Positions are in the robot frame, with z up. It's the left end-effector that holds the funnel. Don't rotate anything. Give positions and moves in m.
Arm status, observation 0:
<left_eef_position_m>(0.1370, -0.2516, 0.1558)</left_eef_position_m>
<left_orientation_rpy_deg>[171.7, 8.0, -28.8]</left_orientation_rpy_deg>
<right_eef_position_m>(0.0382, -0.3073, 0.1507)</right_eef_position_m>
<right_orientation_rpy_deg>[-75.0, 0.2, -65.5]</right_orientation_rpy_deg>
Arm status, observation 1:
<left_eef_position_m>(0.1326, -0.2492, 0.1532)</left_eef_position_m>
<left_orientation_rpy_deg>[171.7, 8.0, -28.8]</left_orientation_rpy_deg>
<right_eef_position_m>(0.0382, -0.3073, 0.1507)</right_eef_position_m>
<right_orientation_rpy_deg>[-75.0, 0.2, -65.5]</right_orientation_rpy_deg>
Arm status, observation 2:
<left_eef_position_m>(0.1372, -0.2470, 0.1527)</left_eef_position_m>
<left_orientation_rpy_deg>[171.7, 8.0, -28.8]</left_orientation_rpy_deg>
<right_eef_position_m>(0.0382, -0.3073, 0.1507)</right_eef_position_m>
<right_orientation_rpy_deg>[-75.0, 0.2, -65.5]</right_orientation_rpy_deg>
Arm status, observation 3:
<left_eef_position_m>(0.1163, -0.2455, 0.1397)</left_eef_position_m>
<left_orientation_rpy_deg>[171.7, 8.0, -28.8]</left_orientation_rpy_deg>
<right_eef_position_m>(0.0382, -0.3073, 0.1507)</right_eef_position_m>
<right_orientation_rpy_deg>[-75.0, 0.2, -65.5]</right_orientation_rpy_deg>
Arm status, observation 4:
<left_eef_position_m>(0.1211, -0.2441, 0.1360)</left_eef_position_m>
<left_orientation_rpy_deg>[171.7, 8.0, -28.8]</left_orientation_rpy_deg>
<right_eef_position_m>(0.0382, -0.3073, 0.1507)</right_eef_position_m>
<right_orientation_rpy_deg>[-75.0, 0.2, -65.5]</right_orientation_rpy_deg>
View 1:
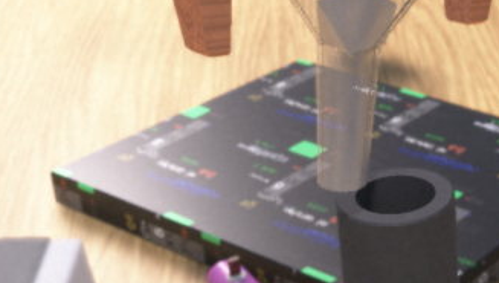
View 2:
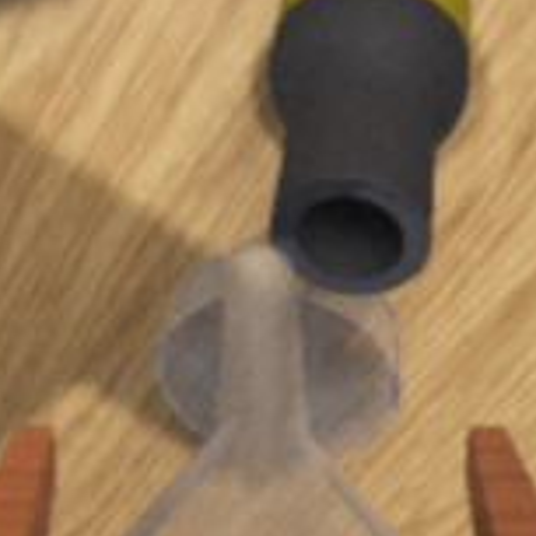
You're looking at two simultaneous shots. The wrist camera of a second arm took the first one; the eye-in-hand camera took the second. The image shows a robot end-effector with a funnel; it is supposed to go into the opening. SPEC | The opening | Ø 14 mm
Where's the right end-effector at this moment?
(0.0382, -0.3073, 0.1507)
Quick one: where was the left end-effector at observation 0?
(0.1370, -0.2516, 0.1558)
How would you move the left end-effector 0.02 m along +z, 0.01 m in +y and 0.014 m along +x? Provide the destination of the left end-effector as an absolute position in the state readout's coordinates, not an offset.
(0.1351, -0.2341, 0.1560)
